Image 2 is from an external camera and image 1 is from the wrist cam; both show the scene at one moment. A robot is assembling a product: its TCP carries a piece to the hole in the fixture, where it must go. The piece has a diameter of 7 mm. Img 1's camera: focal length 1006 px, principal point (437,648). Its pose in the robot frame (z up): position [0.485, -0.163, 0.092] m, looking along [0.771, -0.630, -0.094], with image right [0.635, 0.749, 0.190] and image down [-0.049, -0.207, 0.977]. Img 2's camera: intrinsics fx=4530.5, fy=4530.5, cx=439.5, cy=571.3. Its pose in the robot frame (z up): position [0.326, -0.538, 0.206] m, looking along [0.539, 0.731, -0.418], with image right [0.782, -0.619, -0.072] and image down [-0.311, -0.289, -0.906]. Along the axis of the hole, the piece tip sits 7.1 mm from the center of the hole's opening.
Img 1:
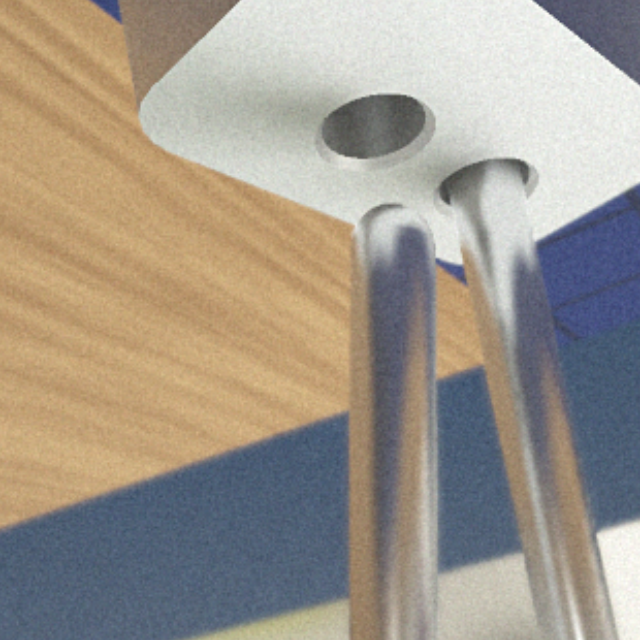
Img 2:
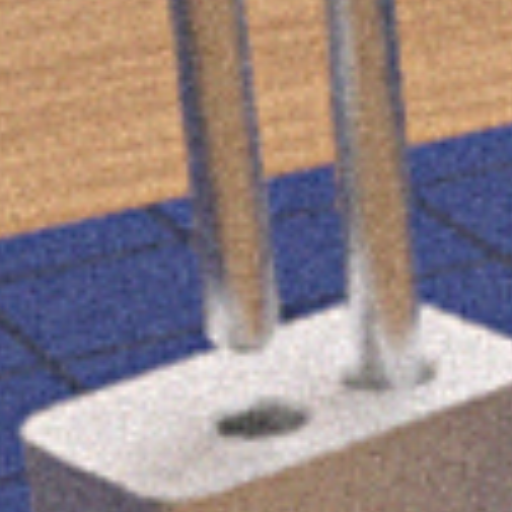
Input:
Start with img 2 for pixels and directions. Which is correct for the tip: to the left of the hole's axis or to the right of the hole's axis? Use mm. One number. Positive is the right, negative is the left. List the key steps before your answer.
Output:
Tip at (245,348), hole at (260,418)
Gap along the axis ≈ 7.1 mm
Pushed straight in, it lands at (252,418)
Its miss has a component of 7.9 px to the left
Scale that way ≈ 10.58 px/mm
Offset = 7.9 / 10.58 = 0.7 mm
=> -0.7

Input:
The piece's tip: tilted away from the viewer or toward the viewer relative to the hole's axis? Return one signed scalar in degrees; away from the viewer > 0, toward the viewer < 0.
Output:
11

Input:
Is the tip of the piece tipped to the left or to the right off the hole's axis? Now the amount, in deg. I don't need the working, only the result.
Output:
1° right

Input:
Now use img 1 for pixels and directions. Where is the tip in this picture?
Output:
(392,209)

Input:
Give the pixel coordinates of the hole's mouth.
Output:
(375,134)

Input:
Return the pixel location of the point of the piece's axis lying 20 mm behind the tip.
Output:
(393,448)

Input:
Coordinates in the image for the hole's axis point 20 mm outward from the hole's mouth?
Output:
(420,362)

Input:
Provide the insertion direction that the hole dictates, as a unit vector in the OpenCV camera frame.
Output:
[-0.19, -0.98, 0.09]

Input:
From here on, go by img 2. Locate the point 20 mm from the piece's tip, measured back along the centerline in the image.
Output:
(224,164)

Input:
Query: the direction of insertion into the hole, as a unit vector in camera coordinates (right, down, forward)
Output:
[0.07, 0.91, 0.42]

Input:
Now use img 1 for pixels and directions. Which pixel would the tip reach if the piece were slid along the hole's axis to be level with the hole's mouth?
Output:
(376,128)
